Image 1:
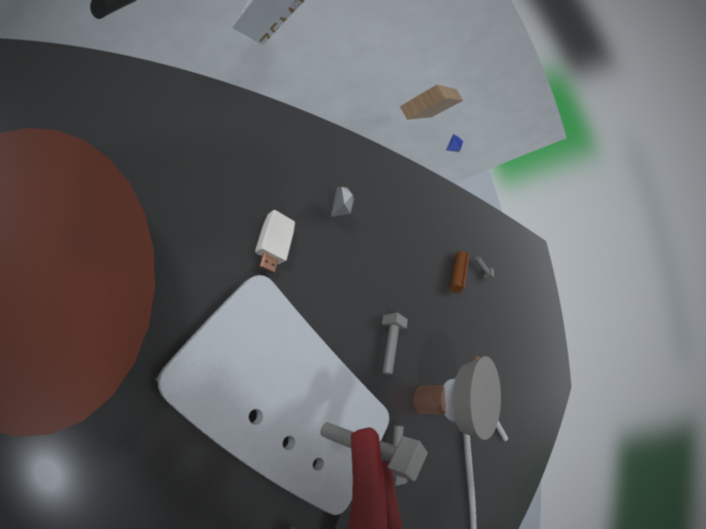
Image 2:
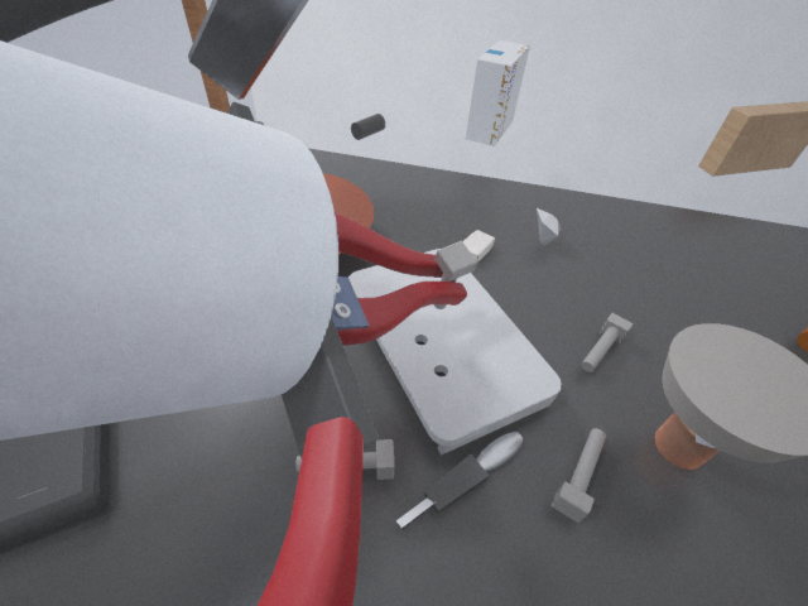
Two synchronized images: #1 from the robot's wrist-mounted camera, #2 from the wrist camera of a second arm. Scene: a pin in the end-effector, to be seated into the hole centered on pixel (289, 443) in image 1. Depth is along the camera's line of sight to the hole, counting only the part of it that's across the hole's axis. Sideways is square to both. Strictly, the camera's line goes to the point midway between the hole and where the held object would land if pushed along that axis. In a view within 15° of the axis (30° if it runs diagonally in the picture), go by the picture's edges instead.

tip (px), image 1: (325, 429)
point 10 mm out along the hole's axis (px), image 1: (303, 447)
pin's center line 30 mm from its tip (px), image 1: (397, 456)
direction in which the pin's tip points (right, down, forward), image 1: [-0.81, -0.01, 0.59]
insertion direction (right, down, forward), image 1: [-0.72, 0.25, 0.65]
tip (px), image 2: (440, 303)
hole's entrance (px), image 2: (421, 339)
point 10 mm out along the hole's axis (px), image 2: (422, 325)
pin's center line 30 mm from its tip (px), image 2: (453, 266)
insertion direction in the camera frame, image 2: [-0.05, 0.69, 0.72]
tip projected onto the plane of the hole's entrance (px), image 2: (435, 330)
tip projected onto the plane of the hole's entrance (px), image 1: (296, 423)
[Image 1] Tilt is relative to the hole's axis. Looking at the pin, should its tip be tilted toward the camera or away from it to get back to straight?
away
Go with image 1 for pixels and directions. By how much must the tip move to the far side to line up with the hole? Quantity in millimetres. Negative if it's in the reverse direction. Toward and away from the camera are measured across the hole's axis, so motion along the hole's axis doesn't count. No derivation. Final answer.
-1.0
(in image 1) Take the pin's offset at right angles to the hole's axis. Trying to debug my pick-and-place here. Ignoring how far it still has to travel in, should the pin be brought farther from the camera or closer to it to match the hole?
Closer
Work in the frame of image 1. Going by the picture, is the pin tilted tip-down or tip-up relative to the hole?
tip-up
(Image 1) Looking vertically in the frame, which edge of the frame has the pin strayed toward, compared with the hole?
The top edge
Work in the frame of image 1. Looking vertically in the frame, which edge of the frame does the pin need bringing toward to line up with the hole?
The bottom edge
